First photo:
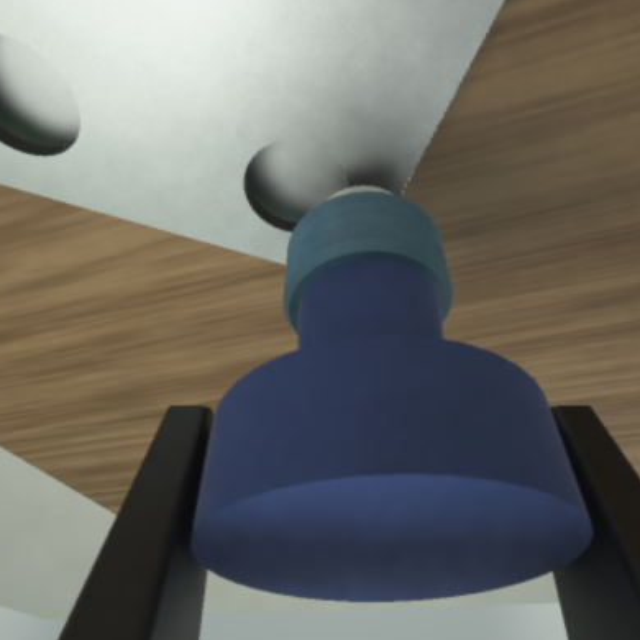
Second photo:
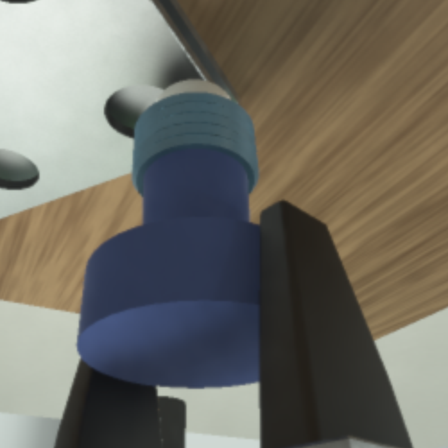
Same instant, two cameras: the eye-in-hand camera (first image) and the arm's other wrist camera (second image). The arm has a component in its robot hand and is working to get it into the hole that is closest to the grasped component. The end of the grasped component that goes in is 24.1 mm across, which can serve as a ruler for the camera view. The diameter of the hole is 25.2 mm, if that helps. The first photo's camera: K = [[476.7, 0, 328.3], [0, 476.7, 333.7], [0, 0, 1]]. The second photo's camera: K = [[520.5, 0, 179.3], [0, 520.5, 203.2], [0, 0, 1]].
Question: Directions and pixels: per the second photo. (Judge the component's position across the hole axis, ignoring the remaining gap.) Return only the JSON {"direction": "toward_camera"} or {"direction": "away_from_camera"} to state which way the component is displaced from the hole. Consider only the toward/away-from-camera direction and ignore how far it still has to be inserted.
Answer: {"direction": "toward_camera"}
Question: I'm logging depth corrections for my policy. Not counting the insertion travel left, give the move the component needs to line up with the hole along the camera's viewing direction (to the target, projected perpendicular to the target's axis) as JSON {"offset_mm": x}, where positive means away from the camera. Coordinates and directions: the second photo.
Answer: {"offset_mm": 7.9}
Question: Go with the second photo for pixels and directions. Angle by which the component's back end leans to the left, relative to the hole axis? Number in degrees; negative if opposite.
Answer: -1
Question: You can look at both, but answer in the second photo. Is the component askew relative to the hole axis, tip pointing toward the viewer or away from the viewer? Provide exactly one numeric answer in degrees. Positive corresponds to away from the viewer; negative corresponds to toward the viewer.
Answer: +1
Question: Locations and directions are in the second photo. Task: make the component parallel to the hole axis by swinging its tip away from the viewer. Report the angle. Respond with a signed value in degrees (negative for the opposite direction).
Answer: -1
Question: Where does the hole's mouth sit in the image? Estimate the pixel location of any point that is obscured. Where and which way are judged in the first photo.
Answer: (296, 190)
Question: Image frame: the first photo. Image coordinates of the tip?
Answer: (361, 227)
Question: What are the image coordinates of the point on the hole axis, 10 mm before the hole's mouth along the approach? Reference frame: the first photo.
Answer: (293, 214)
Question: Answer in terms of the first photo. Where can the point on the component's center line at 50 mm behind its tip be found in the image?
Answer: (374, 401)
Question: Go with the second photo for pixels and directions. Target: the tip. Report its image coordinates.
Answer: (193, 108)
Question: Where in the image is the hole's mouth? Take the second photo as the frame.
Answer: (143, 114)
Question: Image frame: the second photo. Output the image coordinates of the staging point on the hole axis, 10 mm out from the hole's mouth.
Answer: (141, 137)
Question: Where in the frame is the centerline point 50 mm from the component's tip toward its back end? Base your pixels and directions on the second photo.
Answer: (196, 251)
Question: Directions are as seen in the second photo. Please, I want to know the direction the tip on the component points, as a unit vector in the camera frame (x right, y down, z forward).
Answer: [0.00, -0.81, 0.58]
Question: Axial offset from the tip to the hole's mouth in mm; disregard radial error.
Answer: 4.4 mm
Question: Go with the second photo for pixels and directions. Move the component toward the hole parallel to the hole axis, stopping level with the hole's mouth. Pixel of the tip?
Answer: (193, 98)
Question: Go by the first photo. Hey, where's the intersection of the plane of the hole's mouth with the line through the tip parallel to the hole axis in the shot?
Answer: (361, 217)
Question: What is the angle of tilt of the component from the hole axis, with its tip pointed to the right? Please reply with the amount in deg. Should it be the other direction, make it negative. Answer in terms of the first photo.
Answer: -2
